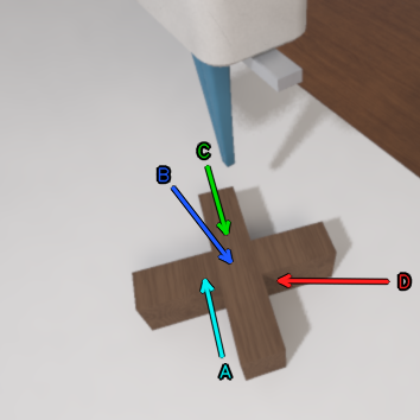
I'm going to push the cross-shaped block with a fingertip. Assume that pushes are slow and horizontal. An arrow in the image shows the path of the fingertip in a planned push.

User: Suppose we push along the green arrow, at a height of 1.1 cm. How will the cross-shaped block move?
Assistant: It slides along with almost no turn.
